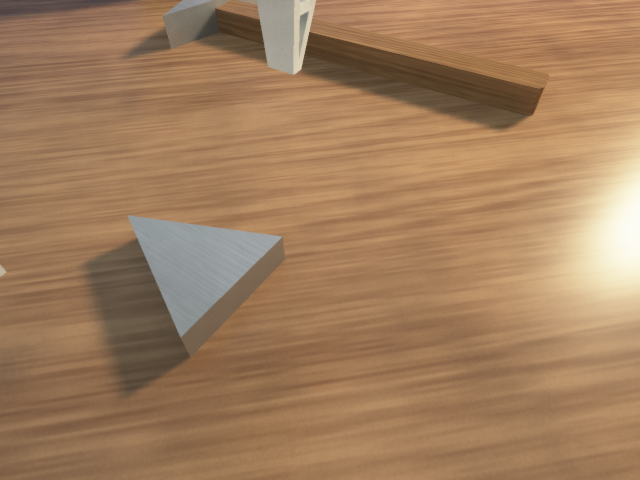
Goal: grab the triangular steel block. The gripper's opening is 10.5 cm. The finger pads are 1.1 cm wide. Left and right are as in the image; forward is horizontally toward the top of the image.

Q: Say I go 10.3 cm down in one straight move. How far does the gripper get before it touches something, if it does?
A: About 7.5 cm
